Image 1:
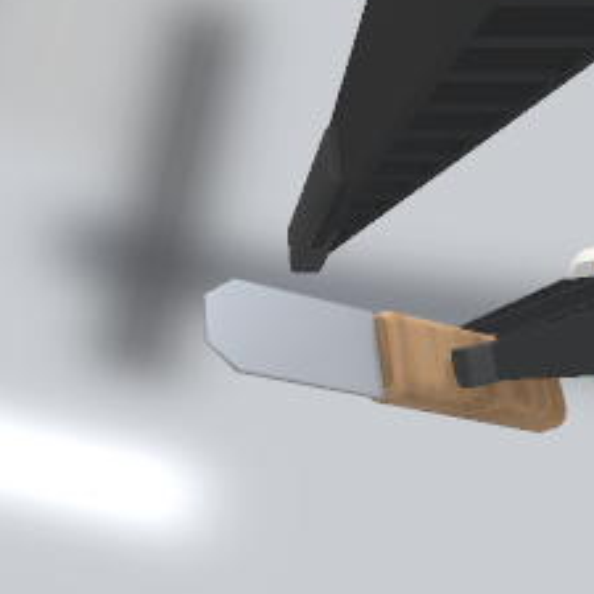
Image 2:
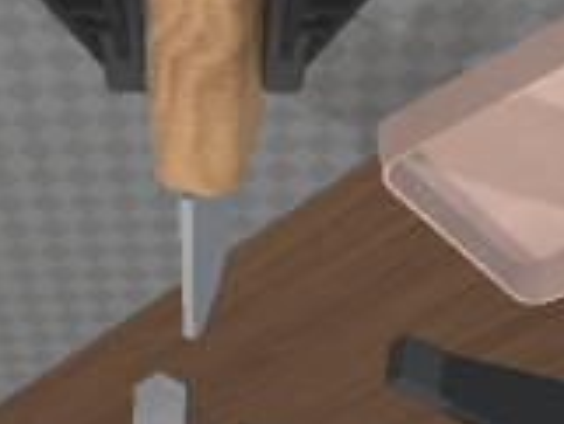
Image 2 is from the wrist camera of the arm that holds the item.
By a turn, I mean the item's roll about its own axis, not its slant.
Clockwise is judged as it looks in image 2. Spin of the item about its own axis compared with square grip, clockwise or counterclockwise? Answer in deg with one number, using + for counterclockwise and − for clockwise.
-18

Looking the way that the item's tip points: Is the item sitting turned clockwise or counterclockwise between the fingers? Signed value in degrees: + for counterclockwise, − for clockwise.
-18

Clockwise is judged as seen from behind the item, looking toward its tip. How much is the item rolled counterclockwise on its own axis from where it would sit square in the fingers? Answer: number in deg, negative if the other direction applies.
-18
